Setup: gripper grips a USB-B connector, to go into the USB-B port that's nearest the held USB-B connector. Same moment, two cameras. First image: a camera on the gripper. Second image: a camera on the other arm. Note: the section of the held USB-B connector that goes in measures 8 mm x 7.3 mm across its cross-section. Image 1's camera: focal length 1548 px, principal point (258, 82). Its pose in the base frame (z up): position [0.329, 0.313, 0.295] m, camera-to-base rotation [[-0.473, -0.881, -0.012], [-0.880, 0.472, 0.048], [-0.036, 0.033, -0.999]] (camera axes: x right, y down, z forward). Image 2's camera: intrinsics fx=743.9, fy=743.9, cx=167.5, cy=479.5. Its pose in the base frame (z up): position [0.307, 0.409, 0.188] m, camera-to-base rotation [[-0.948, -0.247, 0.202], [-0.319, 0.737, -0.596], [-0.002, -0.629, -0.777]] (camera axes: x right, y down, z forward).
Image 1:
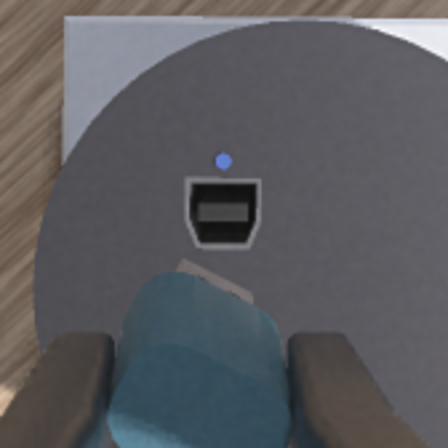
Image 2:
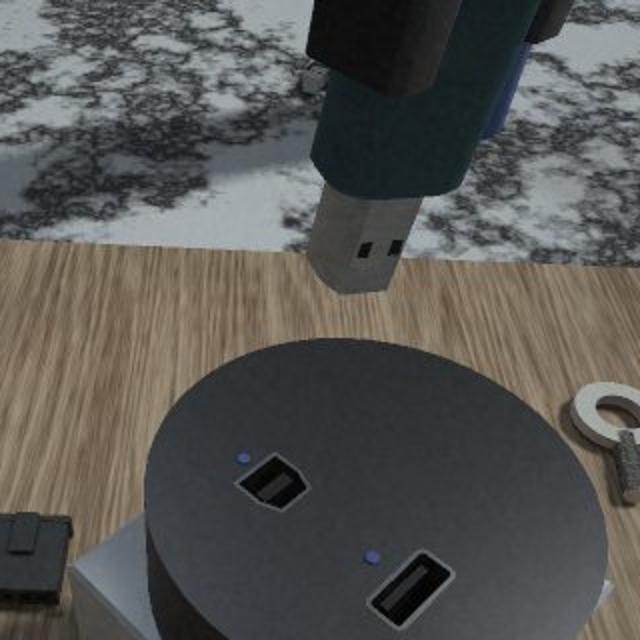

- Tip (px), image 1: (201, 306)
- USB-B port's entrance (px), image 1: (223, 213)
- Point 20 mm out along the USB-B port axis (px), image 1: (213, 233)
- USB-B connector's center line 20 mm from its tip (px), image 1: (200, 361)
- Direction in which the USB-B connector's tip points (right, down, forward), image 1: [-0.04, -0.10, 0.99]
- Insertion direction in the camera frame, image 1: [0.04, -0.03, 1.00]
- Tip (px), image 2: (349, 274)
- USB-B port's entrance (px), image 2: (275, 483)
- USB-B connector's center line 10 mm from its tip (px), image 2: (377, 190)
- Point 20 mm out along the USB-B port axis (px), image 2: (291, 391)
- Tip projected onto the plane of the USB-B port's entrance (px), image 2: (298, 500)
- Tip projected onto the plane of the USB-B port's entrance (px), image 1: (224, 249)
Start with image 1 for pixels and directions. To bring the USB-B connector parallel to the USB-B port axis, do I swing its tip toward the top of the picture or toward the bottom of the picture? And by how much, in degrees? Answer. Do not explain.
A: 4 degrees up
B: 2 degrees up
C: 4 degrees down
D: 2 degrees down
C
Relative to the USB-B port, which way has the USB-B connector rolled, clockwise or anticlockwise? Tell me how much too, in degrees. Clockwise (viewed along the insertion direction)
27 degrees clockwise
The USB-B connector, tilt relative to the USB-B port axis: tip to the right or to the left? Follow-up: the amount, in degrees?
4 degrees left
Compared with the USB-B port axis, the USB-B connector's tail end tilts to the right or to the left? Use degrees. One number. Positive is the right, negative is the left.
4
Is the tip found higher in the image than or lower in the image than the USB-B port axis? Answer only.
Lower
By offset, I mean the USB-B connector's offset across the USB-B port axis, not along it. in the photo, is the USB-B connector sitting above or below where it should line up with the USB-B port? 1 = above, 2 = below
2
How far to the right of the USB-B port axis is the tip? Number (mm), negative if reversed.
0.2
